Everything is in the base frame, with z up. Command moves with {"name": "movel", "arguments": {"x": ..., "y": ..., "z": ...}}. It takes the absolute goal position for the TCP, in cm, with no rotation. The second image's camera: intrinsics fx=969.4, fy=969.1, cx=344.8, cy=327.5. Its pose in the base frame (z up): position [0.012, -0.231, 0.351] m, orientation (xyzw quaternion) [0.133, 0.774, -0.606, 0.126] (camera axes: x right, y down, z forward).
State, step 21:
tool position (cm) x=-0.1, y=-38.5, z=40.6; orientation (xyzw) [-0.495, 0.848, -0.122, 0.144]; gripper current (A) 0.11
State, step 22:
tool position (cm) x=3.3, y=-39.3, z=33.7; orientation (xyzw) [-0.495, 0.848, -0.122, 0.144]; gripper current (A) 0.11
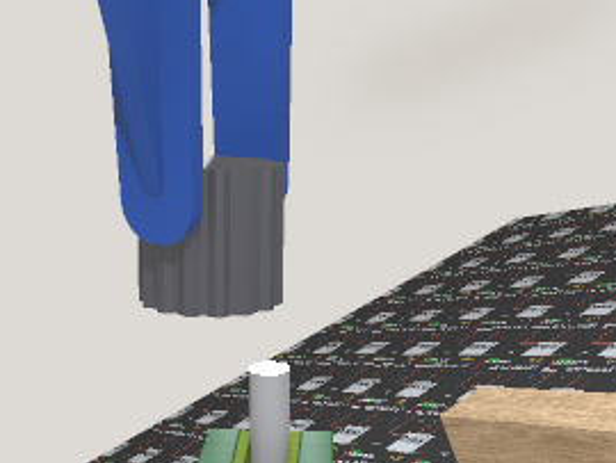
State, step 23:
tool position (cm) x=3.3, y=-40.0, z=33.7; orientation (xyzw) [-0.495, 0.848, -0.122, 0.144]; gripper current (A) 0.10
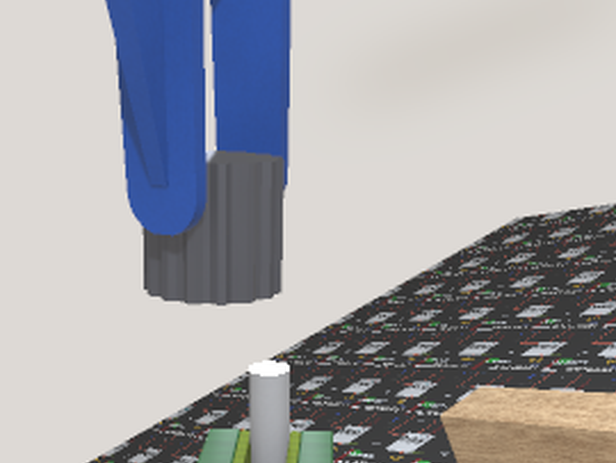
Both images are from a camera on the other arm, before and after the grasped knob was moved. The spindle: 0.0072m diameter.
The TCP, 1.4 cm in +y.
{"name": "movel", "arguments": {"x": 3.3, "y": -38.6, "z": 33.7}}
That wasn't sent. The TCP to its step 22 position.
{"name": "movel", "arguments": {"x": 3.3, "y": -39.3, "z": 33.7}}
